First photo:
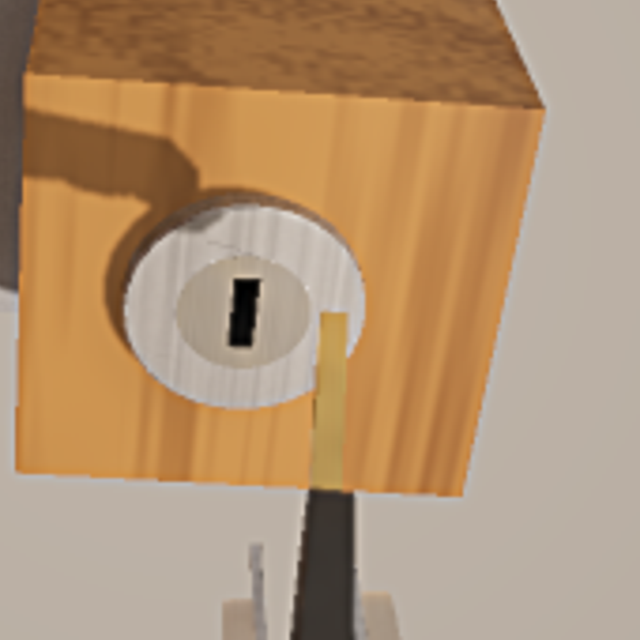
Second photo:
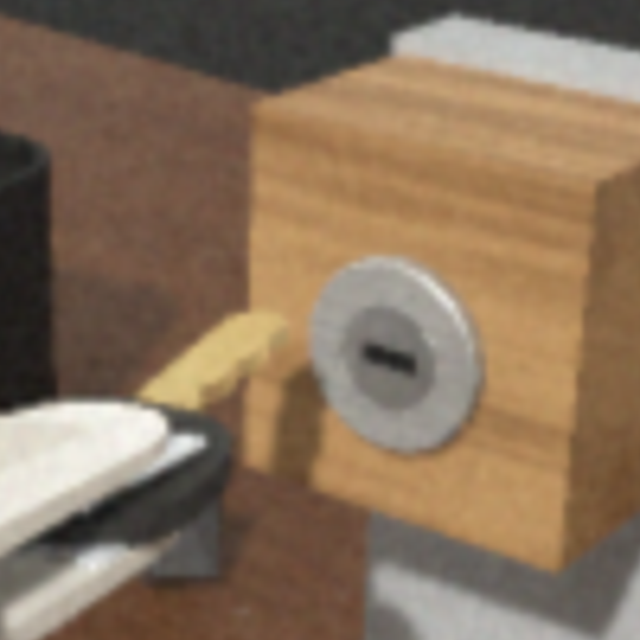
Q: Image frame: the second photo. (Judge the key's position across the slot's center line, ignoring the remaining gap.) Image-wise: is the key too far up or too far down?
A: Too far up
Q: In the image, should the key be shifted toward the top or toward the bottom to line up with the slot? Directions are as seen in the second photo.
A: Toward the bottom
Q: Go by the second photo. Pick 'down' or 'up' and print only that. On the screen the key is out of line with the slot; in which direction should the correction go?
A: down
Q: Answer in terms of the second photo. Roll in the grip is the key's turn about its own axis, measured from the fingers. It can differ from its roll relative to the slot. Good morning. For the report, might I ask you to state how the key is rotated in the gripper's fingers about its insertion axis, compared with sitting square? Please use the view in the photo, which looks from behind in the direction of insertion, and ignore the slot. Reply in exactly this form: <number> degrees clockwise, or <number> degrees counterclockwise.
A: 5 degrees clockwise
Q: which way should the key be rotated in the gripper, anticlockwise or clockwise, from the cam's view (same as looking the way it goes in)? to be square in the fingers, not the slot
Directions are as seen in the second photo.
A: anticlockwise
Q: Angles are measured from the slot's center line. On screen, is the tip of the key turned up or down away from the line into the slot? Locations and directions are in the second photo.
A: up
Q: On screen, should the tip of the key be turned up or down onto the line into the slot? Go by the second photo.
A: down
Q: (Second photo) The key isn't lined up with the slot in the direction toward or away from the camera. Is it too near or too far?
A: Too far
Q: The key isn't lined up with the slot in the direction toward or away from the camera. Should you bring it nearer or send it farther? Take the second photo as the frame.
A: Nearer
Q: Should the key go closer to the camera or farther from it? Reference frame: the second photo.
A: Closer
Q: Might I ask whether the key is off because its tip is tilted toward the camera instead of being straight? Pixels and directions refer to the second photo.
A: No
